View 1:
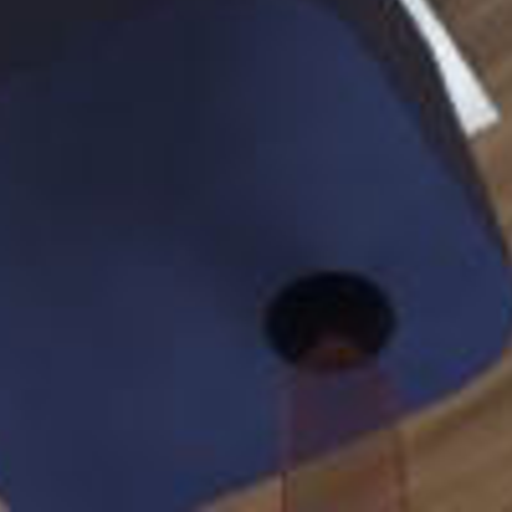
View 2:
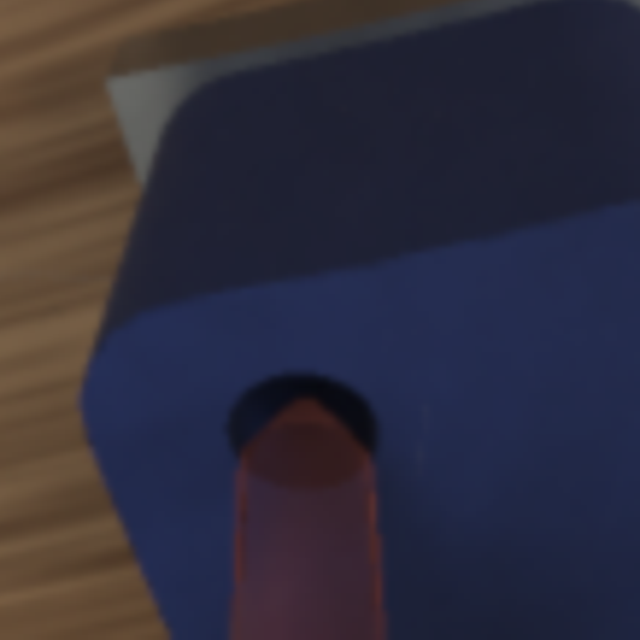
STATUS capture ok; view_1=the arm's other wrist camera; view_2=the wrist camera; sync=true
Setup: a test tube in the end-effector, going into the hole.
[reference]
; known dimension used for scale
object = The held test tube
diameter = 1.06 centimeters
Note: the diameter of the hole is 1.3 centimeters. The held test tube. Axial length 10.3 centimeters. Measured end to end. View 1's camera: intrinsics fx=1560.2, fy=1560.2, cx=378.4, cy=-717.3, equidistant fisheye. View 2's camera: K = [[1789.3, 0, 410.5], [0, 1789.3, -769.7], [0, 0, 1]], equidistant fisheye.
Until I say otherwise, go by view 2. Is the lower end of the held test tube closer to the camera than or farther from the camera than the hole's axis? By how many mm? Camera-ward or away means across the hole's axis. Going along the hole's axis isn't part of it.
Closer, 2.6 mm
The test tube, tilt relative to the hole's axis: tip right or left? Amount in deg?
Left, 3°
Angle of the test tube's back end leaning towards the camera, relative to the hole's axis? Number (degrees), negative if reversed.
-1
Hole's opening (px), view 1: (330, 323)
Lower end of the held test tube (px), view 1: (335, 344)
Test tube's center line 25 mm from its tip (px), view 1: (345, 498)
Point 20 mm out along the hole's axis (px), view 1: (349, 442)
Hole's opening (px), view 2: (303, 432)
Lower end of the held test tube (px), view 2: (305, 410)
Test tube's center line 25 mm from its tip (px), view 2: (307, 585)
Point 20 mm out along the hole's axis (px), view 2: (291, 566)
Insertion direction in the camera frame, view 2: [-0.01, 0.09, 1.00]
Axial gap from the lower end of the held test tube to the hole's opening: 0.2 mm
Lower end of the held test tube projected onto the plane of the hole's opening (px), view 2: (305, 409)
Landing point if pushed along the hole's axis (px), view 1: (334, 343)
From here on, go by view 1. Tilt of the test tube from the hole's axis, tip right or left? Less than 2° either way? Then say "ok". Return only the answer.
Right
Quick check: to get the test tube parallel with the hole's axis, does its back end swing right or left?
Right
